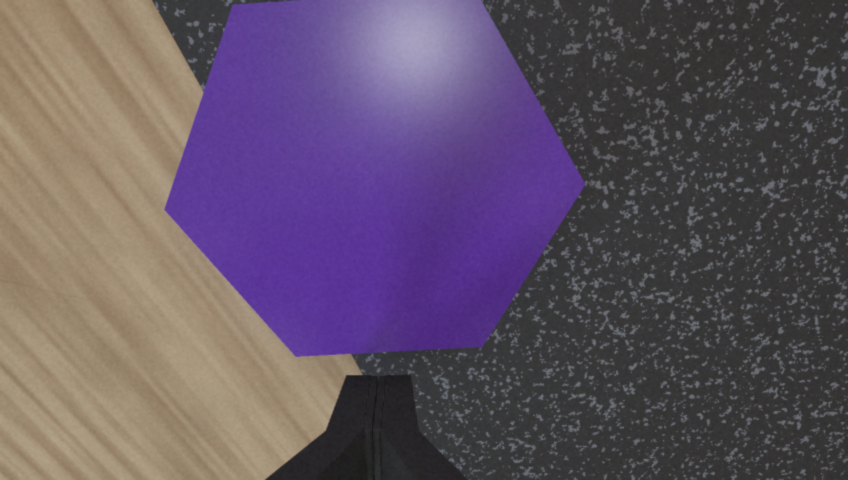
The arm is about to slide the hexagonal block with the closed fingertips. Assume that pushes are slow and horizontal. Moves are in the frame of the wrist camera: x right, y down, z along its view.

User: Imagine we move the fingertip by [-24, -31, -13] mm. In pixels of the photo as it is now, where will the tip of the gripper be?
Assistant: [271, 284]

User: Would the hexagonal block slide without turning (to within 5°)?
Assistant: No

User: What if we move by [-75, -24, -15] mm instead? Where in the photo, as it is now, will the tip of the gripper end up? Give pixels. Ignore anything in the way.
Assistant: [41, 318]
